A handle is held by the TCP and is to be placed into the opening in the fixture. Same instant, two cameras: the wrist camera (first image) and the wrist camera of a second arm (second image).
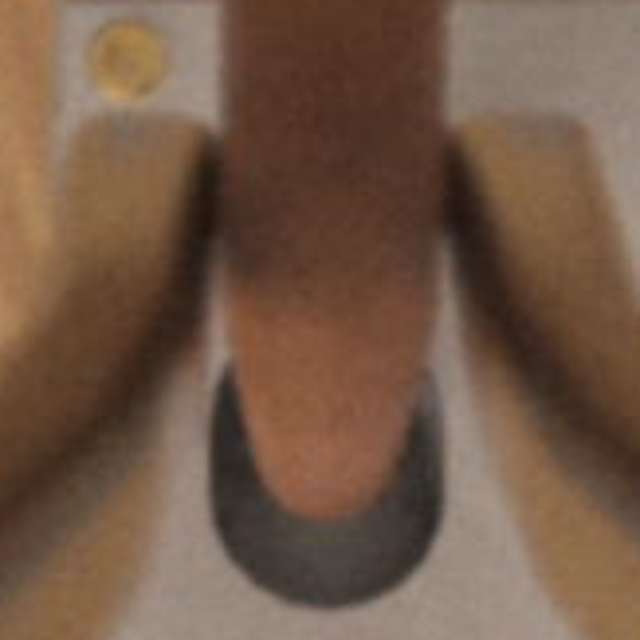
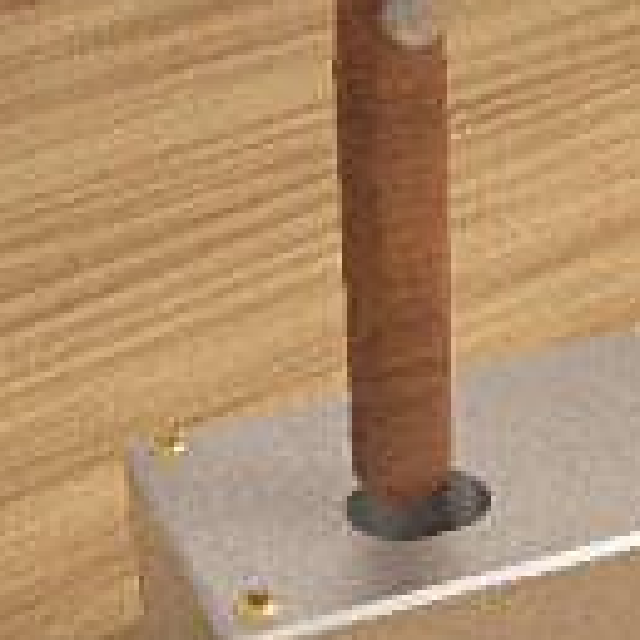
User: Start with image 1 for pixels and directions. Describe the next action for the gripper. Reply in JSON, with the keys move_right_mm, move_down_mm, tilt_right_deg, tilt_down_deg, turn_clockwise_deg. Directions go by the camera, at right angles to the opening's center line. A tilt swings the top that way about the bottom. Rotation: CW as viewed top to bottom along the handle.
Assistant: {"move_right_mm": 0.1, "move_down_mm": 2.0, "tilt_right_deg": 0, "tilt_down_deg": 0, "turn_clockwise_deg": 0}
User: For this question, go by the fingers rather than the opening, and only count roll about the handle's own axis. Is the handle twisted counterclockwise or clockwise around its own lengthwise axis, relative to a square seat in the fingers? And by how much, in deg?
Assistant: 0°
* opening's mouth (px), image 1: (326, 456)
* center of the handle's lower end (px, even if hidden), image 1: (326, 420)
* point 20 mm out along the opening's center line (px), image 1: (328, 417)
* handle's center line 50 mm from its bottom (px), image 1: (328, 275)
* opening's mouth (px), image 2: (418, 503)
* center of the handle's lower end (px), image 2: (403, 490)
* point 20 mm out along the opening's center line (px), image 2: (415, 371)
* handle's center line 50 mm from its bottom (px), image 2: (392, 134)
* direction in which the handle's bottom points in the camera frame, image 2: [0.05, 0.87, 0.49]
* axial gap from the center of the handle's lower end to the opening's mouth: 2.6 mm
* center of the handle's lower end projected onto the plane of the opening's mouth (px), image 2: (404, 507)
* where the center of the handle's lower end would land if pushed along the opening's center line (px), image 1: (326, 425)
